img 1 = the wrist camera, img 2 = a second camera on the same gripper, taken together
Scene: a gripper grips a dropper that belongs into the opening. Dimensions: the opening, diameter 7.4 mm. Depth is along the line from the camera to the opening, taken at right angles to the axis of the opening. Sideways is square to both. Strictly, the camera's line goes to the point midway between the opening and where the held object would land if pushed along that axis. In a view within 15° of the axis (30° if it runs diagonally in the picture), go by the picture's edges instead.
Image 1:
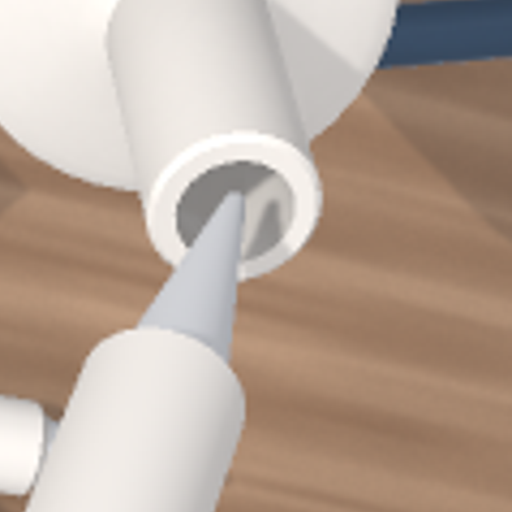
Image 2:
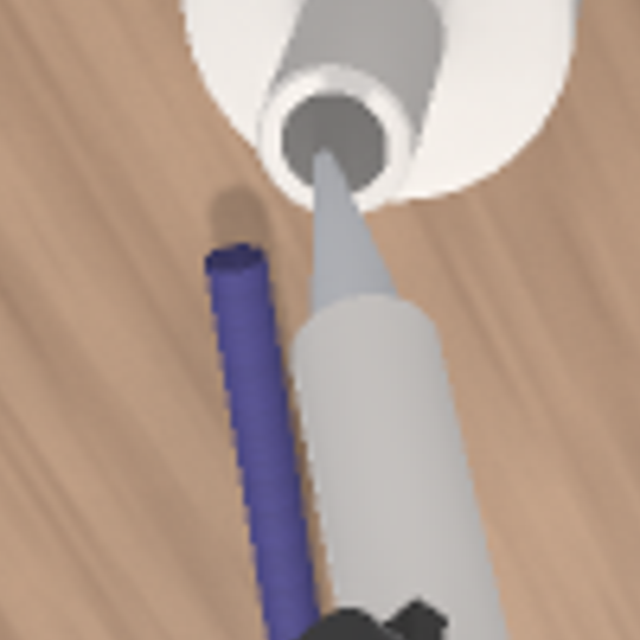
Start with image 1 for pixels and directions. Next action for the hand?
Swing the dropper's tail end 21° to the right and 6° away from the viewer, pivoting on its leading end. Move the dropper 1.1 mm away from the viewer. Then guide it straight in.
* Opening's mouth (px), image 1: (235,212)
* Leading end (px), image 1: (235,202)
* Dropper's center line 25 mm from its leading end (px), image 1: (137,465)
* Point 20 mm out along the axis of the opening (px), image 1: (291,426)
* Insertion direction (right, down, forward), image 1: [-0.14, -0.74, 0.65]
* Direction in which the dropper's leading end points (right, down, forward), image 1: [0.23, -0.72, 0.65]
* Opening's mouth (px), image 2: (334,144)
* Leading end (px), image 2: (324,158)
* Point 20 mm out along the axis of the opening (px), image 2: (288,279)
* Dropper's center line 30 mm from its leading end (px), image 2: (391,475)
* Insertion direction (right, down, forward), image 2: [0.06, -0.64, 0.77]
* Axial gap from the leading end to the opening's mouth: 0.4 mm
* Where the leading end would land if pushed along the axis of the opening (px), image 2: (325,155)
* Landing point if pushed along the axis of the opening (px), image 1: (234,198)
